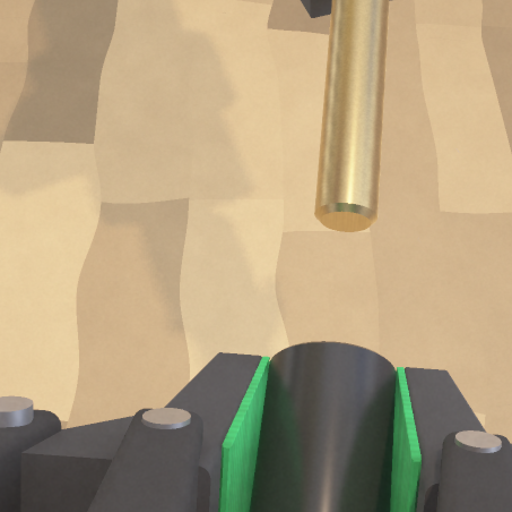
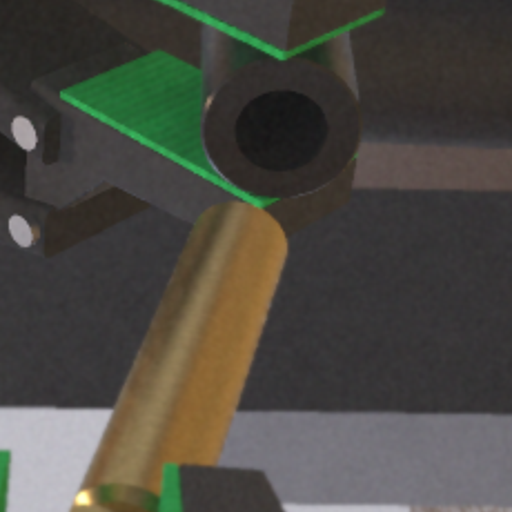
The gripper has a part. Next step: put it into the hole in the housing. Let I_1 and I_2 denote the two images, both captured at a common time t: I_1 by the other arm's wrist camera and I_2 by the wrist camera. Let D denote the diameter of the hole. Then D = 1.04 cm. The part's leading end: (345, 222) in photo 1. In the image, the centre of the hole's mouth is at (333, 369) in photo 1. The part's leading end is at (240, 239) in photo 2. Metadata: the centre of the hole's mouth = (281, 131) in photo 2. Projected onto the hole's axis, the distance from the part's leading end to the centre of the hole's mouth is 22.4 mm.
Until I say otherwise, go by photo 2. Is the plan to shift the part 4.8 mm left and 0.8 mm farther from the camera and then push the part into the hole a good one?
No. That move goes the wrong way. Swing the part's tail end 12° right and 3° farther from the camera, pivoting on its leading end. Move the part 4.8 mm right and 0.8 mm farther from the camera. Then guide it straight in.
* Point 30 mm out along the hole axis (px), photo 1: (348, 201)
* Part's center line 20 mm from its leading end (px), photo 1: (353, 107)
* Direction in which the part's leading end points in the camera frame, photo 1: [-0.05, 0.95, -0.32]
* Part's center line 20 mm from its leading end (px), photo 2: (196, 354)
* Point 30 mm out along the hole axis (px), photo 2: (292, 288)
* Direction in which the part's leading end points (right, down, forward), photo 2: [0.23, -0.54, 0.81]
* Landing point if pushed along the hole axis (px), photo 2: (238, 127)
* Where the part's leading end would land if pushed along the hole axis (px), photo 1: (333, 354)
